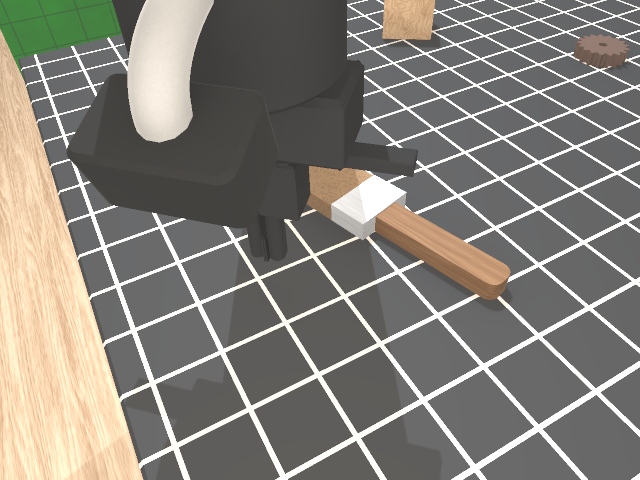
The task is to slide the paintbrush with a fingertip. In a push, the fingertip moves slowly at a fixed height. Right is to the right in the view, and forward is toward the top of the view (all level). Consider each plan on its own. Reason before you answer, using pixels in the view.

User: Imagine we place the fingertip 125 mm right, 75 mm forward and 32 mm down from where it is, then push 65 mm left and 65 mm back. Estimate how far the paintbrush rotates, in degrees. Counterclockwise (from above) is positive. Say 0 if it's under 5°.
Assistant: Center of mass: (377, 211)
Path: (482, 199) to (387, 279)
Looking along the push, its line passes 39 mm left of the center of mass.
Pushing on the left turns it clockwise.
Answer: -37

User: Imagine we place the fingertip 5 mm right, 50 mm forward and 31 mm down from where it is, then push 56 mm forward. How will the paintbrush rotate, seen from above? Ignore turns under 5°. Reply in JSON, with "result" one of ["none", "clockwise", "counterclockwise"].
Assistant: Center of mass: (377, 211)
Path: (289, 230) to (293, 172)
Looking along the push, its line passes 53 mm left of the center of mass.
Pushing on the left turns it clockwise.
Answer: {"result": "clockwise"}

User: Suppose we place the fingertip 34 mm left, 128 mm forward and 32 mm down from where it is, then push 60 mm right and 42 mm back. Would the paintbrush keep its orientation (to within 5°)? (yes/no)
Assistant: Center of mass: (377, 211)
Path: (238, 155) to (323, 191)
The line of the push goes through the center of mass.
That leaves almost no lever to turn it.
Answer: yes

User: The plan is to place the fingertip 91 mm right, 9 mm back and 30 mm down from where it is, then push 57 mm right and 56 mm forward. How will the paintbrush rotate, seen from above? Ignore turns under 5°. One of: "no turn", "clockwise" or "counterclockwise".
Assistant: Center of mass: (377, 211)
Path: (452, 302) to (532, 225)
Looking along the push, its line passes 74 mm right of the center of mass.
Pushing on the right turns it counterclockwise.
Answer: counterclockwise

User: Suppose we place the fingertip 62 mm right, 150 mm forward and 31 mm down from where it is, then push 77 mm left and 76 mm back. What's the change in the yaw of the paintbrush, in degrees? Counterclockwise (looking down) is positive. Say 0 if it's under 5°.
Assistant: Center of mass: (377, 211)
Path: (373, 134) to (260, 205)
Looking along the push, its line passes 59 mm right of the center of mass.
Pushing on the right turns it counterclockwise.
Answer: 41
